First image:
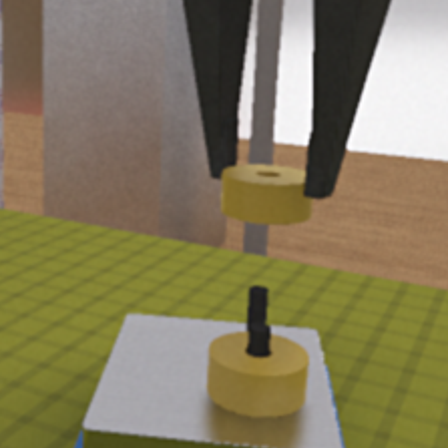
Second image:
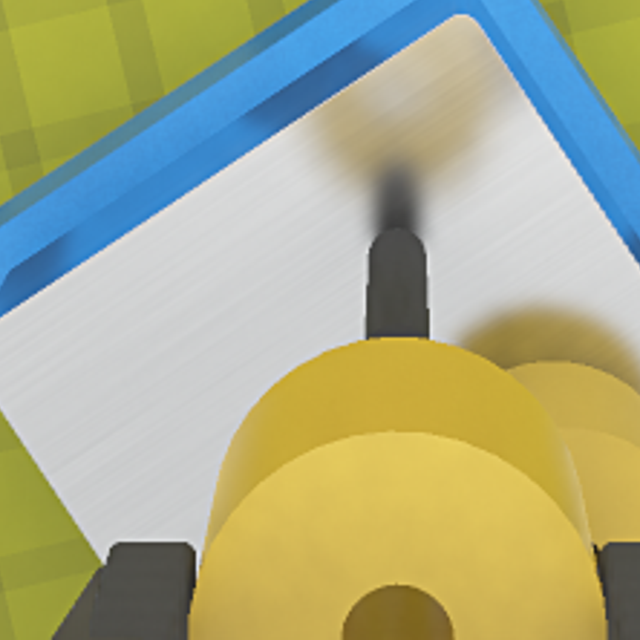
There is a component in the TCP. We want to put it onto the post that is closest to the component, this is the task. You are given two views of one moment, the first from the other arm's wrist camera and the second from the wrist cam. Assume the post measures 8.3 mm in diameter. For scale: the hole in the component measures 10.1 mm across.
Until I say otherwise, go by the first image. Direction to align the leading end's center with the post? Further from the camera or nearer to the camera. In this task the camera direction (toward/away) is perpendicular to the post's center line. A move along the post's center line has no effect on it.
Nearer

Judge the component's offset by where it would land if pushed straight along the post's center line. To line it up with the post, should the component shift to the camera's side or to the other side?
the camera's side

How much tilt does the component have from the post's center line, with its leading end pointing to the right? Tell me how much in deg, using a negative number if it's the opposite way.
0.0
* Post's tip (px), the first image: [258, 289]
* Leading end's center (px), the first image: [265, 212]
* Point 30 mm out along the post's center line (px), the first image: [263, 220]
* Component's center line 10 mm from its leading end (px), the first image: [267, 189]
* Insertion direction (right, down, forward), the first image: [-0.03, 0.98, 0.22]
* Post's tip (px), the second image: [397, 356]
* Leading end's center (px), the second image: [397, 520]
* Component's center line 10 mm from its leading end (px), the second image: [397, 591]
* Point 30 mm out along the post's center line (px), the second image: [397, 515]
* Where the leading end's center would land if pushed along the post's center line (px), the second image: [397, 345]
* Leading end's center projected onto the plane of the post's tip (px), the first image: [260, 288]

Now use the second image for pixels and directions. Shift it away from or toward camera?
Away

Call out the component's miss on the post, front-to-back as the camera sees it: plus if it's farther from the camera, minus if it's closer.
-1.4 mm
